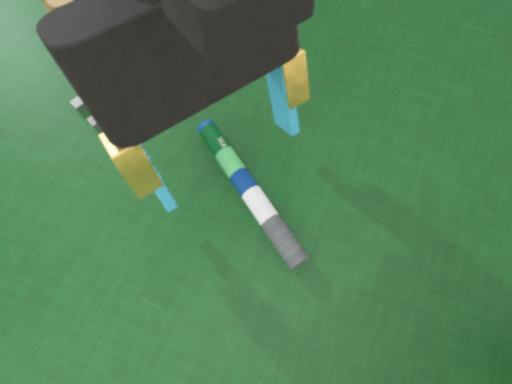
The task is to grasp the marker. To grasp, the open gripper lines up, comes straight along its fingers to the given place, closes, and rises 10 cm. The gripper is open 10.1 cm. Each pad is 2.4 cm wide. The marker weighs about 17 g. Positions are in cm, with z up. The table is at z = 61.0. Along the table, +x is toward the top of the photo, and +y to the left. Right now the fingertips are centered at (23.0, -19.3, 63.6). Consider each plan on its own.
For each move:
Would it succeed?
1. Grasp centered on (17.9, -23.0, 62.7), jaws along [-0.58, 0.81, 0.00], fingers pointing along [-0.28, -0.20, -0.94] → No.
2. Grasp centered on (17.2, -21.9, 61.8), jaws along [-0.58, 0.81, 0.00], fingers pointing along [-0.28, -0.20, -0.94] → Yes.
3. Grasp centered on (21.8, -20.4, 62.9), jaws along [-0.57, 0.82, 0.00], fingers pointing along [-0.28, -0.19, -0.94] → No.
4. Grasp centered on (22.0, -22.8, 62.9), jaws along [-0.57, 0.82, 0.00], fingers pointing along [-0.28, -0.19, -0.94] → No.
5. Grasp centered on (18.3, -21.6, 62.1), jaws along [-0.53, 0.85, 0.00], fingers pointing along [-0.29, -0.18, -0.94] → Yes.
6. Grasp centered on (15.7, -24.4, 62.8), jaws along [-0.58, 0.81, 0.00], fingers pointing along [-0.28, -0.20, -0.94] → No.
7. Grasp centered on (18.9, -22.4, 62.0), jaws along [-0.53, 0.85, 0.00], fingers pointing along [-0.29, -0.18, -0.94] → Yes.
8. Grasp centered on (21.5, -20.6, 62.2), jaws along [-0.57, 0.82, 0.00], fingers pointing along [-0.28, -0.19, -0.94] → Yes.
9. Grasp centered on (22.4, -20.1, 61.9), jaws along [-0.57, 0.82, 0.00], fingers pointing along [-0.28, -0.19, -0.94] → Yes.
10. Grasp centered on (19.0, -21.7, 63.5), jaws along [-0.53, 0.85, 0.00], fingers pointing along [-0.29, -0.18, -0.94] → No.
